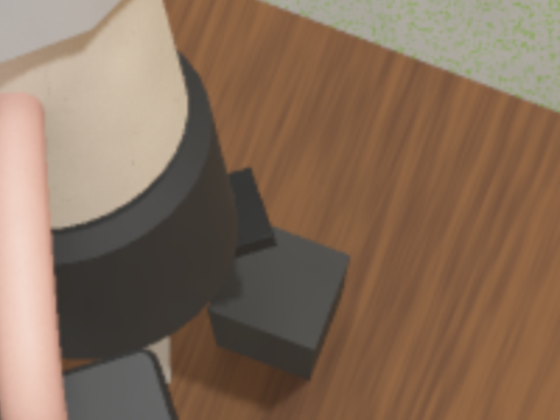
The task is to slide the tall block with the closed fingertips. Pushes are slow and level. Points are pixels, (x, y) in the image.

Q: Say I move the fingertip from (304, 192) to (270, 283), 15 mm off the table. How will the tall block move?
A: It slides, and turns counterclockwise by about 20° (seen from above).
